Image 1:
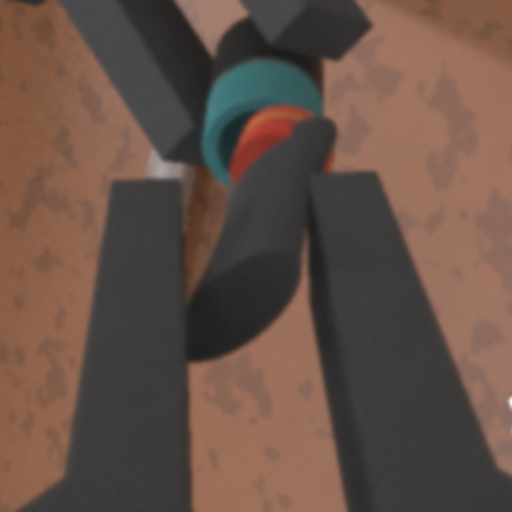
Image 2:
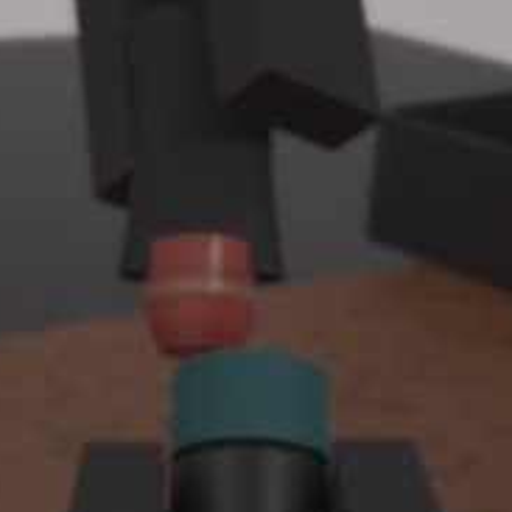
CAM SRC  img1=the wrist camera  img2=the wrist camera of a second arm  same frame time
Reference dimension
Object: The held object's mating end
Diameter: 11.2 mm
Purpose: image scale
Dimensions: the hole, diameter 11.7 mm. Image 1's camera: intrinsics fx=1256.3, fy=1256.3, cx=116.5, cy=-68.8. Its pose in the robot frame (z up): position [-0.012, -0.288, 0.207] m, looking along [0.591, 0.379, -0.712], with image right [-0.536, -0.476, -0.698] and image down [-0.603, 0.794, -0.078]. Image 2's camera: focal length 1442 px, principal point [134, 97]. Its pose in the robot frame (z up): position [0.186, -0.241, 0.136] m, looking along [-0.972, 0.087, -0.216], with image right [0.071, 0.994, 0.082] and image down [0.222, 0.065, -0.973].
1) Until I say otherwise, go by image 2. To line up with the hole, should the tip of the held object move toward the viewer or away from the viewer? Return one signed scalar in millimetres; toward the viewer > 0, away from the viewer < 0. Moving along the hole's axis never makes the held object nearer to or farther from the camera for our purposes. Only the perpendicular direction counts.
0.4
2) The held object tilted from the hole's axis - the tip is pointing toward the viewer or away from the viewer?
away
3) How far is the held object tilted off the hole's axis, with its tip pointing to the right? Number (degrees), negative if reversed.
0
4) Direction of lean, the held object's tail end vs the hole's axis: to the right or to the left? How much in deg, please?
0°
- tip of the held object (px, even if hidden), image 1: [291, 137]
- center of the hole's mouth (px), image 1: [263, 149]
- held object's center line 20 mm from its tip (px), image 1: [265, 218]
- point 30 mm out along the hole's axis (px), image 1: [253, 308]
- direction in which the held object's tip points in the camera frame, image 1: [0.27, -0.29, 0.92]
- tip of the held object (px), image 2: [199, 353]
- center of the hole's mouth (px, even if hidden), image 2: [249, 376]
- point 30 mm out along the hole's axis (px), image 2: [249, 117]
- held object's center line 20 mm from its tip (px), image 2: [202, 165]
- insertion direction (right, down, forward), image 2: [-0.04, 0.85, -0.53]
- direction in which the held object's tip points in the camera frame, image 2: [-0.04, 0.93, -0.38]
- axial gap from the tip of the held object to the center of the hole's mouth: 2.5 mm
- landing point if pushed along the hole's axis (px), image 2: [198, 376]
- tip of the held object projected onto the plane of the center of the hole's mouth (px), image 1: [292, 126]
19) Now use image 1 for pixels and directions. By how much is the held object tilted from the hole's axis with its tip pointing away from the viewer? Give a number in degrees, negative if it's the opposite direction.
6
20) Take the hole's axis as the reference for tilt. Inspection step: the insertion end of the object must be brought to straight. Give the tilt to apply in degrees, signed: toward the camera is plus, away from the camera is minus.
6°
